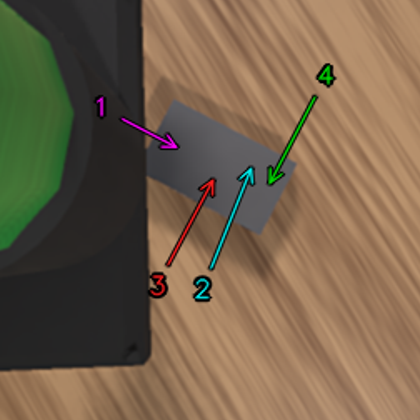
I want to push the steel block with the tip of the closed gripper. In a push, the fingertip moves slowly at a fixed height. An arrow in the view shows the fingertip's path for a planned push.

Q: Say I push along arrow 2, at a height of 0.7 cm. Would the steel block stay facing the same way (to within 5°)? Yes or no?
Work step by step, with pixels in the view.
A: The push goes from (211, 268) to (251, 168).
In the view, it goes mostly up.
The center of mass is at (217, 168).
The push's line passes right of the center of mass.
Pushing up, right of the center of mass, turns it counterclockwise.
Answer: No
